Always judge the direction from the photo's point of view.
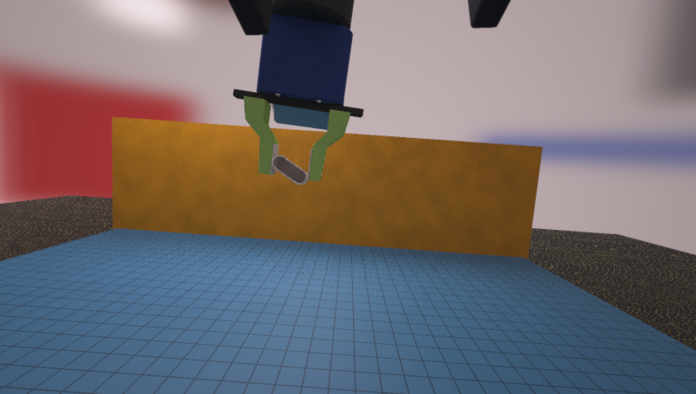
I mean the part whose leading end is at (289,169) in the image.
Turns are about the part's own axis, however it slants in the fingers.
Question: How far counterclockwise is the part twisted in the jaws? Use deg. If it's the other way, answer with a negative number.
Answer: -27
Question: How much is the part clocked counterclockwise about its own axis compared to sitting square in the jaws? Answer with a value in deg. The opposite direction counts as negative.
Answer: -27
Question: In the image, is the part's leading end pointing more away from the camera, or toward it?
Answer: Toward
